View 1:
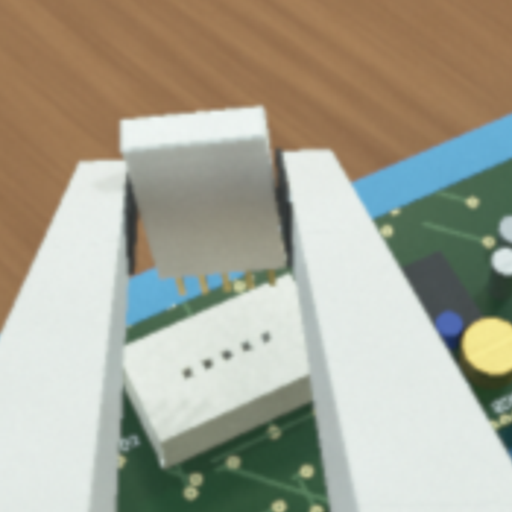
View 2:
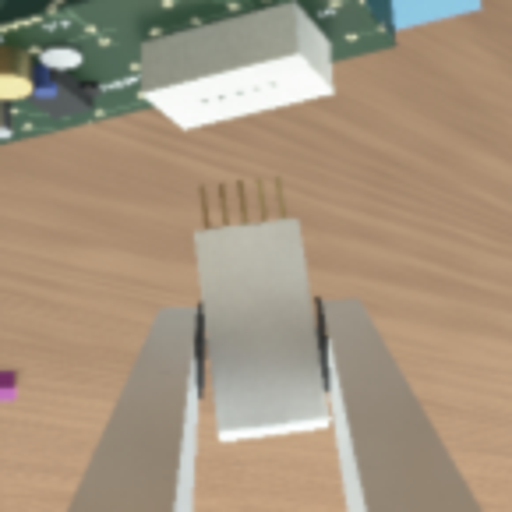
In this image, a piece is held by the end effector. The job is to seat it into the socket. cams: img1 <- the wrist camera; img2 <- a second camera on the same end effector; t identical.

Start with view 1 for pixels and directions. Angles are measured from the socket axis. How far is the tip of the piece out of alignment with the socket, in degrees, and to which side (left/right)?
4 degrees, right
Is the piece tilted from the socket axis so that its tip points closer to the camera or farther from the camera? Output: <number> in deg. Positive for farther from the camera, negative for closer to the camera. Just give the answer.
2
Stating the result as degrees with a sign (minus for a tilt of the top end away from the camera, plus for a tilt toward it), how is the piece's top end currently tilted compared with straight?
+2°
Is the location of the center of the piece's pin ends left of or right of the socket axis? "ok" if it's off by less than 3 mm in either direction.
ok
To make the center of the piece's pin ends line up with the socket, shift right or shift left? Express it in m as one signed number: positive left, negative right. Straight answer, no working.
0.0005
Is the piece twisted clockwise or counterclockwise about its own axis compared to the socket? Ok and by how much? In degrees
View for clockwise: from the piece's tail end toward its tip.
23 degrees clockwise
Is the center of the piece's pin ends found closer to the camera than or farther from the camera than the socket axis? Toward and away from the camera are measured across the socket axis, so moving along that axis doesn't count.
Farther
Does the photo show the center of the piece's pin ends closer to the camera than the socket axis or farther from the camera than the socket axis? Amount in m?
0.0022 m farther
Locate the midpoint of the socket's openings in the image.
[227, 354]
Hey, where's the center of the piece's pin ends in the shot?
[227, 288]
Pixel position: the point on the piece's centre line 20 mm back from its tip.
[208, 200]
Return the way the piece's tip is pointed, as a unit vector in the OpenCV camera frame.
[0.10, 0.58, 0.81]
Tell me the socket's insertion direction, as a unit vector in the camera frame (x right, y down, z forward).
[0.03, 0.61, 0.79]
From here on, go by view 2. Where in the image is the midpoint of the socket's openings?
[238, 93]
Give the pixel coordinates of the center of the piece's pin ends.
[239, 181]
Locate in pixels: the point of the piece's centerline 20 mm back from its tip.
[259, 323]
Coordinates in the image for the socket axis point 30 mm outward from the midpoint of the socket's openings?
[250, 305]
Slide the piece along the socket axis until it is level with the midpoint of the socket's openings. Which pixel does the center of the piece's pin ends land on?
[235, 100]
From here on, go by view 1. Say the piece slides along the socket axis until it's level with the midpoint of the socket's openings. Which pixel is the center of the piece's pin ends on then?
[230, 337]
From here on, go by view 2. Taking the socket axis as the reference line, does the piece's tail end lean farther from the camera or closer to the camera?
Closer
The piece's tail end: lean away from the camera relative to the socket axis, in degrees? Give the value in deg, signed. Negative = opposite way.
-2
